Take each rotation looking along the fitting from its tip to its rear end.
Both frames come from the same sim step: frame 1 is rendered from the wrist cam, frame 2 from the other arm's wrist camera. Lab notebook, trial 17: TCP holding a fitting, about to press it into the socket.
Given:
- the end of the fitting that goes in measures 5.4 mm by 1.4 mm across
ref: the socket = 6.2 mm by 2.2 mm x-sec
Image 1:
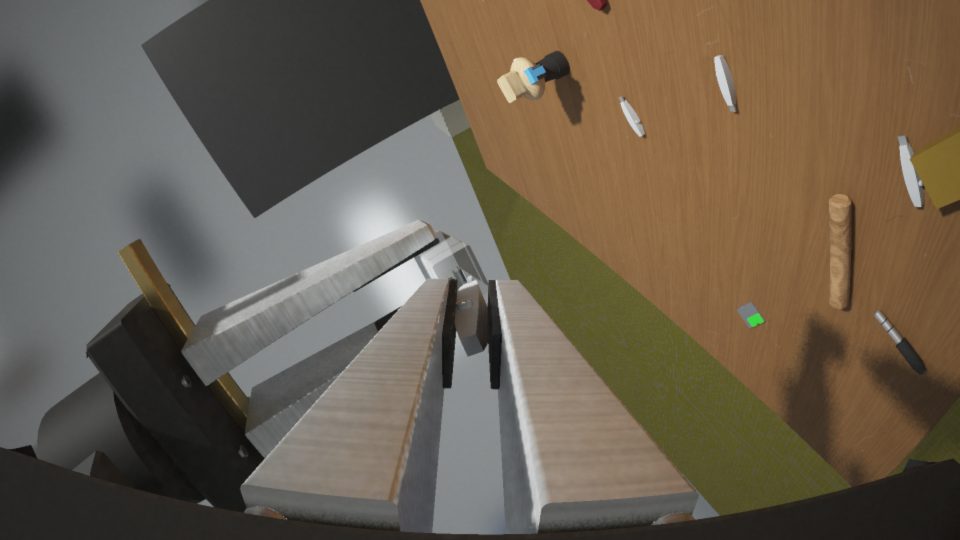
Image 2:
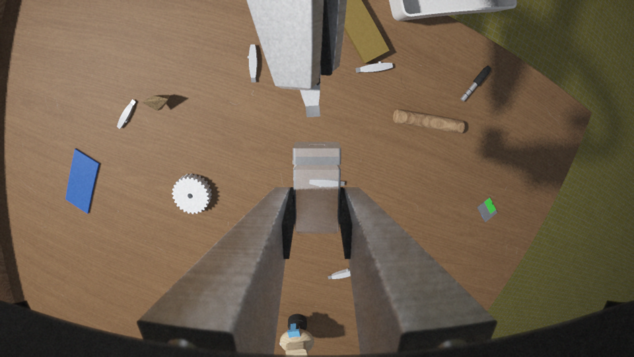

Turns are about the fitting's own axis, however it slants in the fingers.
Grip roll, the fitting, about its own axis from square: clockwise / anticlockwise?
Clockwise
